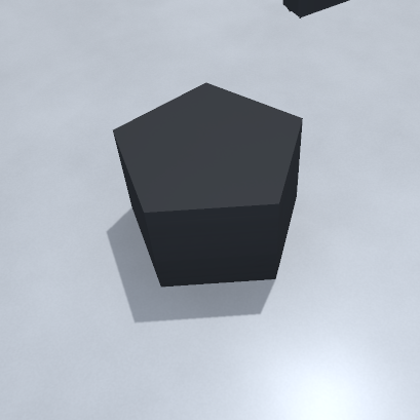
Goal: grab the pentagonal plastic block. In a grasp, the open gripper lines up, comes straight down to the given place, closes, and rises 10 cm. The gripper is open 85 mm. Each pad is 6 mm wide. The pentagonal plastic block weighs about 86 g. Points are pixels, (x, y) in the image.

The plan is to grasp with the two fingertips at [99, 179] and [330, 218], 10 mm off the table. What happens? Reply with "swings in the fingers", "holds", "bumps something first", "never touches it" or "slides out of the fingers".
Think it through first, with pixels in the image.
Way in: clear.
The fingers overlap it by 28 mm from their tips.
Width at the pads: 58 mm
Once gripped, the pads press on it head-on.
Weight: about 86 g
Center of mass: [212, 186], 5 mm horizontally from the middle of where it's gripped
The pads can hold that.
Answer: holds
